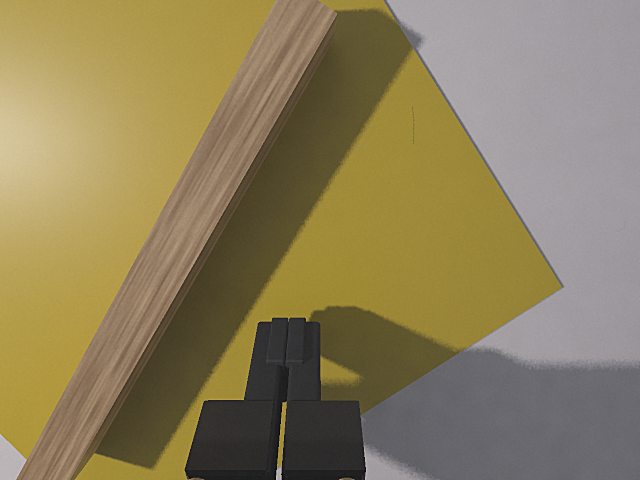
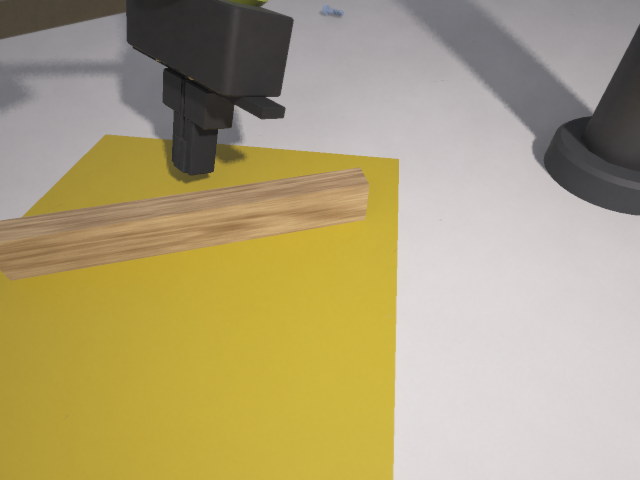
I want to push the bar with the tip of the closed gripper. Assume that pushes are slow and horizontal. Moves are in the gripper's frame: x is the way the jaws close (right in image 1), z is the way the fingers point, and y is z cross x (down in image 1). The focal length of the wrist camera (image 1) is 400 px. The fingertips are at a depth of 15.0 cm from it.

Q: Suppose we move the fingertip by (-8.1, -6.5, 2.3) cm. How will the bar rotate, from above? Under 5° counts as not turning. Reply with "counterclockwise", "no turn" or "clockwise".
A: counterclockwise

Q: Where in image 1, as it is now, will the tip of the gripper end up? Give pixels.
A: (47, 148)

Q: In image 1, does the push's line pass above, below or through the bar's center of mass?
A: Above it

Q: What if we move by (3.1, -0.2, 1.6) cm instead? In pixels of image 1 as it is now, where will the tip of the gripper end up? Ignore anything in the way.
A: (367, 306)
